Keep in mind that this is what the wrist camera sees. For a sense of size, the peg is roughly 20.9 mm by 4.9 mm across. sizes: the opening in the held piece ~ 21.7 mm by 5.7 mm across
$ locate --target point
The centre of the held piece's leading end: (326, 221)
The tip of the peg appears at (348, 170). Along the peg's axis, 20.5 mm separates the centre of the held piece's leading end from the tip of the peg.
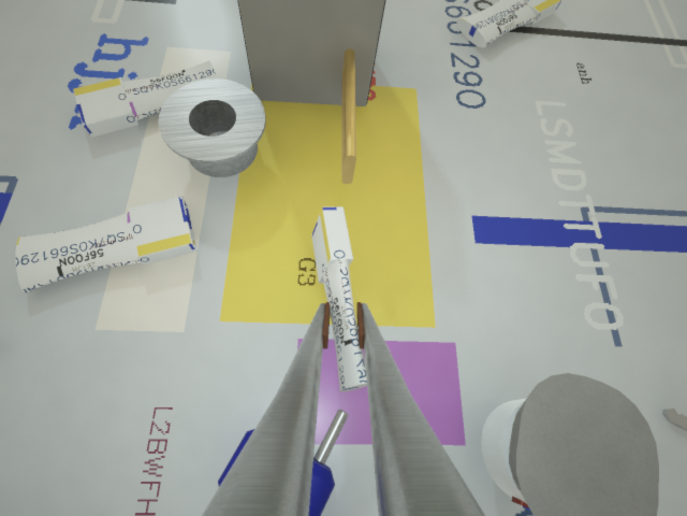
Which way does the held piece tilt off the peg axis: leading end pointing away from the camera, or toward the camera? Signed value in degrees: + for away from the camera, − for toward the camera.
0

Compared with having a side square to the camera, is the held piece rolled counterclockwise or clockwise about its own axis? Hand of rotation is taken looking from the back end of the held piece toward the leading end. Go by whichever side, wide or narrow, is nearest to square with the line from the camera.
clockwise

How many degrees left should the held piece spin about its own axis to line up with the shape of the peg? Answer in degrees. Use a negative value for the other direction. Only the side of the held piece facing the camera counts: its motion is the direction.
10

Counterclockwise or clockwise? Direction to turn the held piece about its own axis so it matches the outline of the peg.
counterclockwise

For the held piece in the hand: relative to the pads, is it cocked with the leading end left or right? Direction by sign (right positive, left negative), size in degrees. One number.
-9

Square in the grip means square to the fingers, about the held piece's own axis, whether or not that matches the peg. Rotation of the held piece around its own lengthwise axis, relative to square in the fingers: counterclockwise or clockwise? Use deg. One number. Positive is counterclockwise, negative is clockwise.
-14

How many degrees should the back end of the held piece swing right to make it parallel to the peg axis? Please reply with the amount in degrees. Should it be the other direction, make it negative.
-9

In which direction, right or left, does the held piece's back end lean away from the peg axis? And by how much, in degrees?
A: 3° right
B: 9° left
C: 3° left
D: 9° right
D

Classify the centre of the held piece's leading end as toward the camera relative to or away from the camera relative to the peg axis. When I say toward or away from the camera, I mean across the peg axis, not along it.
away

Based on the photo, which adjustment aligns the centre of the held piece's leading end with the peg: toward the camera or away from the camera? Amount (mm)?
toward, 8.1 mm

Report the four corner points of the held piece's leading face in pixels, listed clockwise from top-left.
(322, 206), (343, 206), (330, 234), (311, 235)

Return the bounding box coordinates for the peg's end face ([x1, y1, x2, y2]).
[341, 155, 357, 184]

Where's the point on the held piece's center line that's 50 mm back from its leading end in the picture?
(346, 337)

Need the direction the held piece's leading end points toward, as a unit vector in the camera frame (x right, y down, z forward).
[-0.16, -0.91, 0.37]

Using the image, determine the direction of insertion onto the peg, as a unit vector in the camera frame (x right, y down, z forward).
[0.00, -0.92, 0.38]

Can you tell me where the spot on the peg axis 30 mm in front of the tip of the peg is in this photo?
(349, 233)

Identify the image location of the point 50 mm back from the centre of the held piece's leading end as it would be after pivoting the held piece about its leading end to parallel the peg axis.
(324, 338)

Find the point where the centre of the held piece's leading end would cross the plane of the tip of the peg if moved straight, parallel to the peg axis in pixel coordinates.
(327, 181)
